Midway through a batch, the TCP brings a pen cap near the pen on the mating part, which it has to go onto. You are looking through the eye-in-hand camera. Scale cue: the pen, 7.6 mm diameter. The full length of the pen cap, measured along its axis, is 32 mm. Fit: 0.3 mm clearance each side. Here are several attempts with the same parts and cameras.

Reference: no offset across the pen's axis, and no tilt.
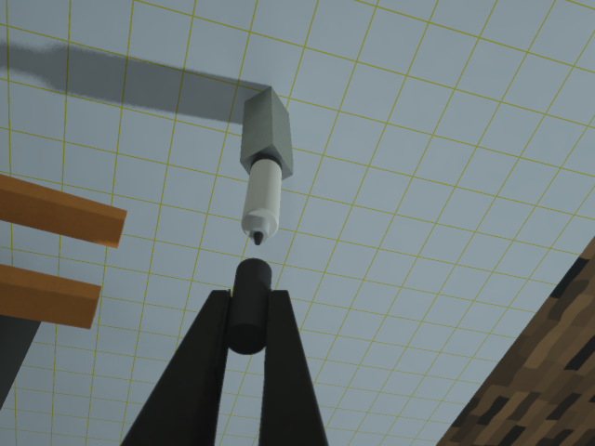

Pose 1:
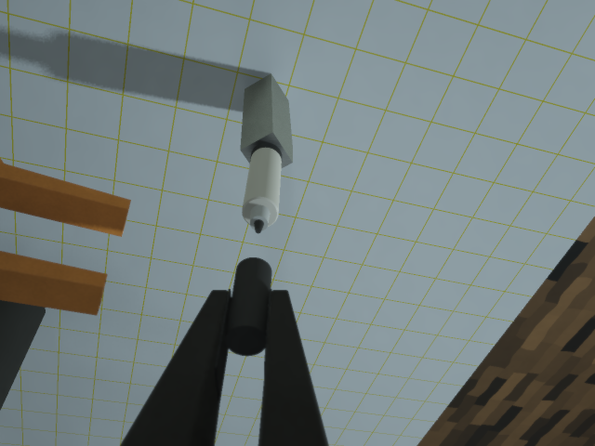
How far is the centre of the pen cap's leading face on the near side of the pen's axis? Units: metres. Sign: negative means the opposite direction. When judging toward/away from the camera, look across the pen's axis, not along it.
0.000

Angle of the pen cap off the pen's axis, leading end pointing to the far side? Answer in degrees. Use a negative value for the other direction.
0.1
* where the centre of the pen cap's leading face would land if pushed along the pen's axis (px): (258, 230)
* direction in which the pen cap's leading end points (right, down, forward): [0.00, -0.54, 0.84]

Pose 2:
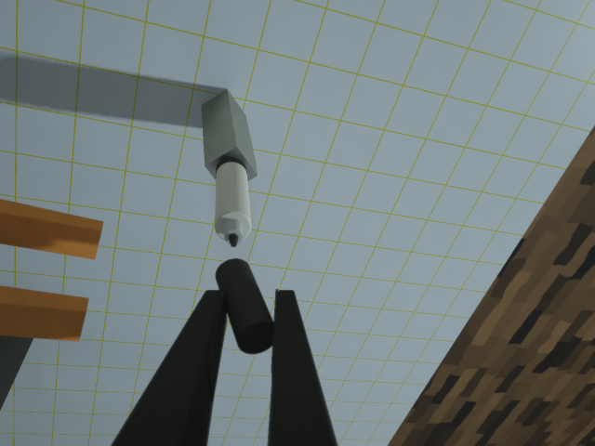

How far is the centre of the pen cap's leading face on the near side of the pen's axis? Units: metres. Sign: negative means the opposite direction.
0.004

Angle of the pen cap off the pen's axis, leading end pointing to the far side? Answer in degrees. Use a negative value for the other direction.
-0.4
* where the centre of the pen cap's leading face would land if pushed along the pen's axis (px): (231, 235)
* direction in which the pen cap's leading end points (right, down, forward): [-0.32, -0.50, 0.80]

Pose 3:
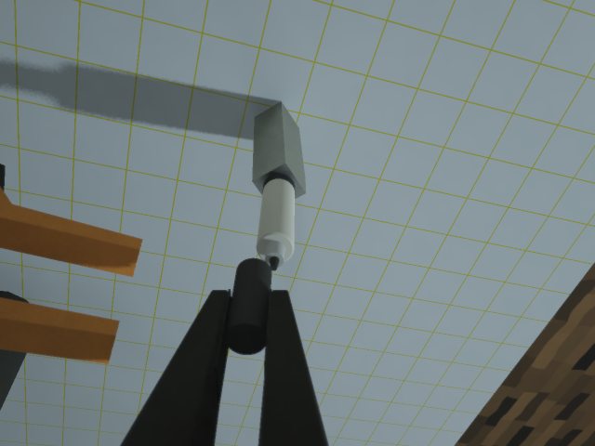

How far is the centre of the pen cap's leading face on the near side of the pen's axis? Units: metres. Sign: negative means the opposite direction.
0.006

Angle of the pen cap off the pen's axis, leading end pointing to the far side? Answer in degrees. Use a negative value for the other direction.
0.0
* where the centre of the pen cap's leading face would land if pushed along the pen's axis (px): (256, 252)
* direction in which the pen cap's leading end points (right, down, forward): [0.00, -0.51, 0.86]
